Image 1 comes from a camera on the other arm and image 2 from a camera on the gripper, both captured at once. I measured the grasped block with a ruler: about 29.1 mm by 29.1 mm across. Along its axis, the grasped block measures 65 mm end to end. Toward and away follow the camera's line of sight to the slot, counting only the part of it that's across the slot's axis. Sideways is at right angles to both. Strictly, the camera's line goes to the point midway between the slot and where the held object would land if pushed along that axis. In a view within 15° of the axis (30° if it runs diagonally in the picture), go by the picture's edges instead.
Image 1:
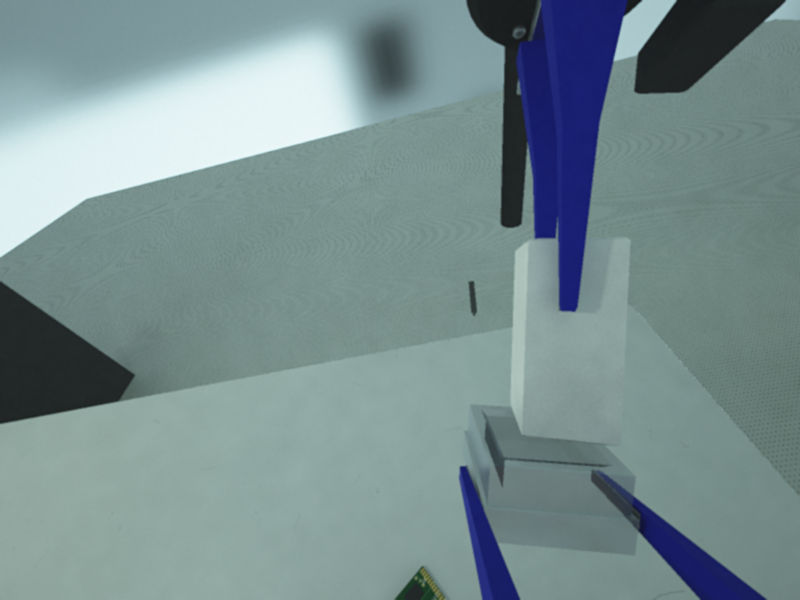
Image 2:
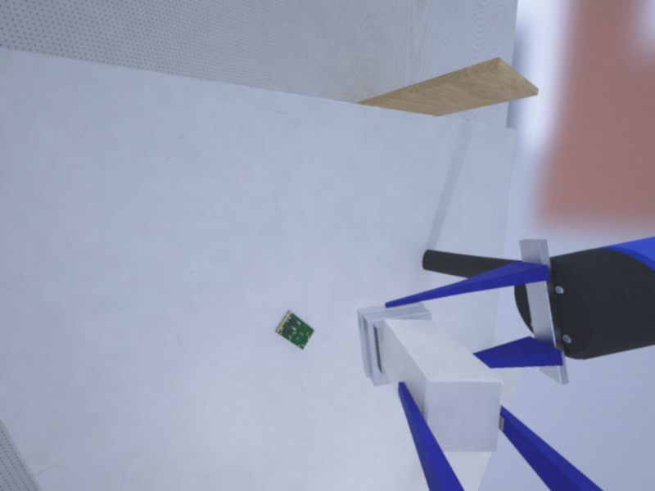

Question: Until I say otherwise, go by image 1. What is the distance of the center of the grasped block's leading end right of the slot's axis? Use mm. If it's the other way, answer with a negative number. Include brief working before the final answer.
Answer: Tip at (557, 423), slot at (536, 432)
Gap along the axis ≈ 4.4 mm
Pushed straight in, it lands at (556, 434)
Its miss has a component of 19.9 px right
Scale that way ≈ 3.06 px/mm
Offset = 19.9 / 3.06 = 6.5 mm
So: +6.5
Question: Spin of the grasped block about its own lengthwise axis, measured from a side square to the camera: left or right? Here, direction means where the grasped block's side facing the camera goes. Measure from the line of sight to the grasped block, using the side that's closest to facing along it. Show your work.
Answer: Across its tip, its midline runs from (517, 419) to (598, 427)
Square to the camera, that would run from (517, 416) to (601, 432)
So it's rolled about 15° right
So: Right
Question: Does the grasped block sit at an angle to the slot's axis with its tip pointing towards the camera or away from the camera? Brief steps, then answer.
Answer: If it were straight, the grasped block would be seen about 66° from end-on
It's seen about 69° from end-on
Its back end leans 69 - 66 = 3° away from the camera, so its tip points towards the camera
So: Towards
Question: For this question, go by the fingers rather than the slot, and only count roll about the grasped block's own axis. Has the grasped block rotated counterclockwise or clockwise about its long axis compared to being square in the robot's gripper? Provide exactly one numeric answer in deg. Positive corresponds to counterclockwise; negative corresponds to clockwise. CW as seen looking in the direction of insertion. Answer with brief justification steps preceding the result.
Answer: Across its tip, its midline runs from (517, 419) to (598, 427)
Square in the fingers, that would run from (517, 419) to (598, 427)
So it's rolled about 0°
So: 0
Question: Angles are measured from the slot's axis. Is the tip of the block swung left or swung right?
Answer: It's swung right.
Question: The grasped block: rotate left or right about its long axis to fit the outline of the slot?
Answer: Right
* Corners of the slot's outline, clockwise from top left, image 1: (486, 411), (561, 415), (602, 461), (505, 454)
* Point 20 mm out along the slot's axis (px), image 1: (541, 380)
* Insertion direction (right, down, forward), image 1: [-0.03, 0.99, 0.11]
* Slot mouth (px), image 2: (403, 349)
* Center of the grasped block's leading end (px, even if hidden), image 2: (405, 341)
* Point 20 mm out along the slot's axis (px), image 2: (416, 364)
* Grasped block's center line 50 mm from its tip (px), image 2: (444, 391)
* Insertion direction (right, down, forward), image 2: [-0.09, -0.03, 1.00]
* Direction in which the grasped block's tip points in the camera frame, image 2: [-0.03, -0.06, 1.00]
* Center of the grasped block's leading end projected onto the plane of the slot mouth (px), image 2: (403, 338)
